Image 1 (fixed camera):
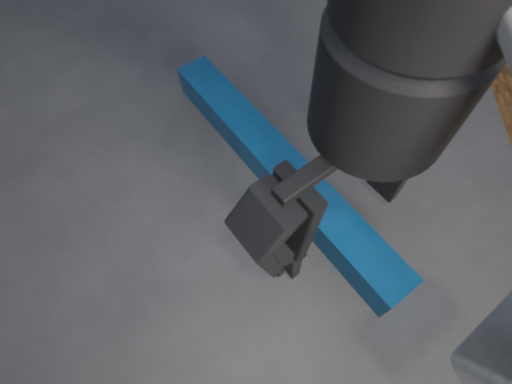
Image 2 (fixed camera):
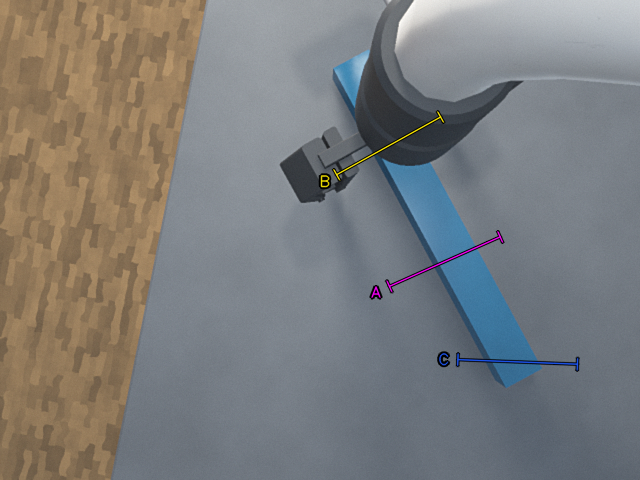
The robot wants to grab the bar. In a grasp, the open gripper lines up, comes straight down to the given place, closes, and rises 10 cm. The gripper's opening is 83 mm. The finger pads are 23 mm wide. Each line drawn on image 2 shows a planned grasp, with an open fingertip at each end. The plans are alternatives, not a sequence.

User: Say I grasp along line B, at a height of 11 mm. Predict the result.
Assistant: It's held firmly, and lifts cleanly.

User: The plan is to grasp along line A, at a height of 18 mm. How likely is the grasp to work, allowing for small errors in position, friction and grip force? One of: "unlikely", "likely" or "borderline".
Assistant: likely

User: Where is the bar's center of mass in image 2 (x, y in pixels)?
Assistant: [433, 218]
